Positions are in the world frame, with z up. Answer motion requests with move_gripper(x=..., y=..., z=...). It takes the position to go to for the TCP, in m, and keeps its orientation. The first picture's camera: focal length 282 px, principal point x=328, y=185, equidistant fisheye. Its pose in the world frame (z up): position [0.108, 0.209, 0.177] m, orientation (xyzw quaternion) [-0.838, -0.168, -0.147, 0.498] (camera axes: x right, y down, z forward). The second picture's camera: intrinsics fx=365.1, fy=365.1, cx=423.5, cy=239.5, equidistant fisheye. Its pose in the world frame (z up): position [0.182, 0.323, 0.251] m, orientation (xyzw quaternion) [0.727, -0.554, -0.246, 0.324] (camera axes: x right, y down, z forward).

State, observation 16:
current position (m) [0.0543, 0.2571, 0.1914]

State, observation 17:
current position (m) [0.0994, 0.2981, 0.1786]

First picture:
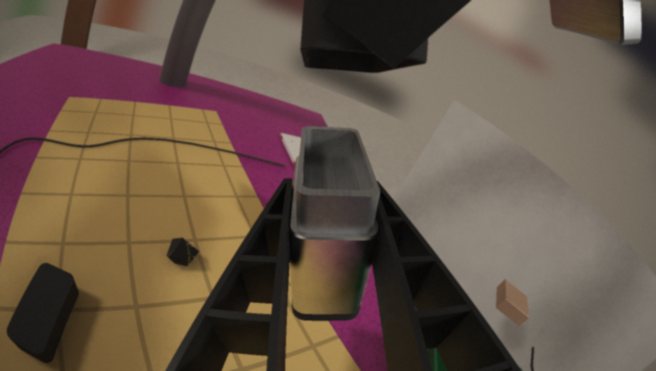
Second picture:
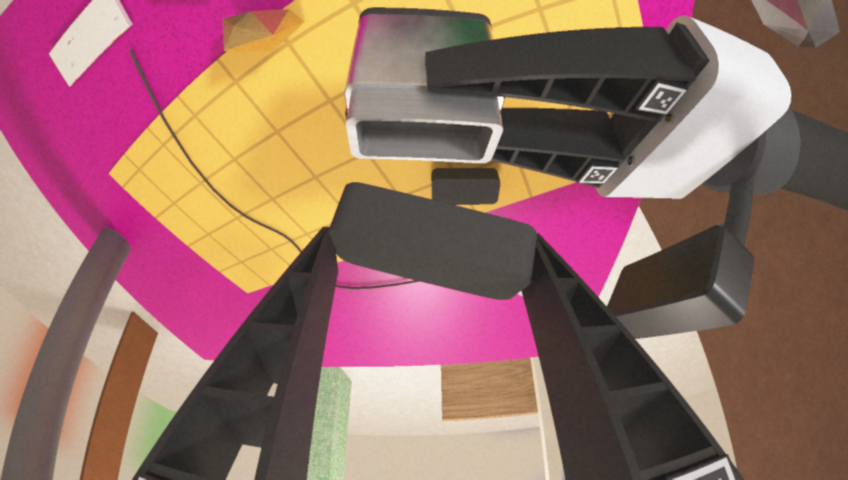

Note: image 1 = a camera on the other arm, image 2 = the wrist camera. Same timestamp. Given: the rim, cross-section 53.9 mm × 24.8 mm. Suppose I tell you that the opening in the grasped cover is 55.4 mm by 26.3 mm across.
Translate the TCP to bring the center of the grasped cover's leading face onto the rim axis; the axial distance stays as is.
move_gripper(x=0.0962, y=0.3020, z=0.1778)
